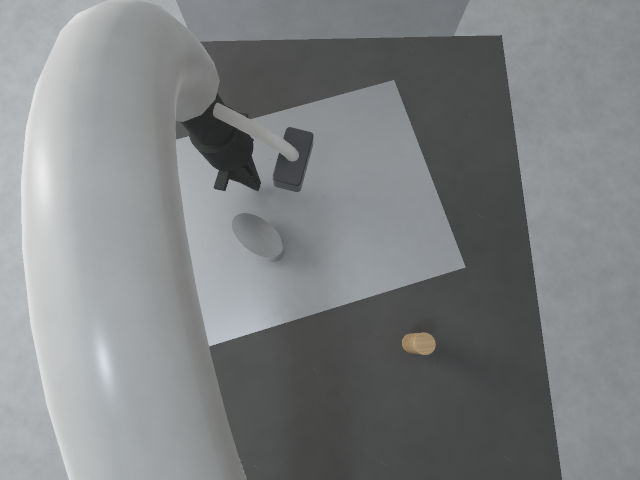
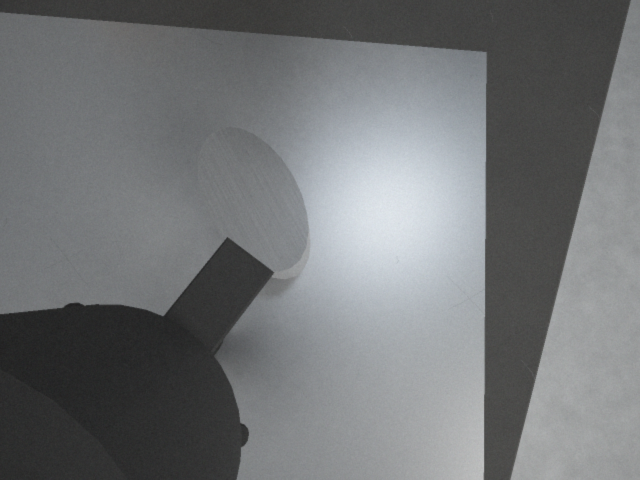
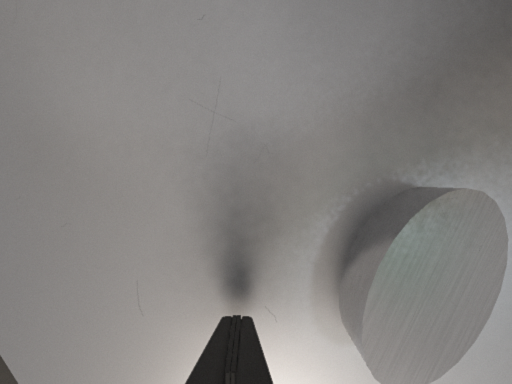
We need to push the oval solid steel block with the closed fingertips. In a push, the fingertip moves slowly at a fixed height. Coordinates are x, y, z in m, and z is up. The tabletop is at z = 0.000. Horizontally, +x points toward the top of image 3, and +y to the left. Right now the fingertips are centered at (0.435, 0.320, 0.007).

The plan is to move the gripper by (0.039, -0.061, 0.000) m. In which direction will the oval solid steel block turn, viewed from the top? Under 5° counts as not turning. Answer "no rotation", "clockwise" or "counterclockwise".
clockwise

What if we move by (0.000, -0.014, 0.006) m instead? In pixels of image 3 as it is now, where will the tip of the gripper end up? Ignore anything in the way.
(268, 328)

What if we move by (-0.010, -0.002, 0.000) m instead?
(241, 342)

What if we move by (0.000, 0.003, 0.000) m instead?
(229, 321)
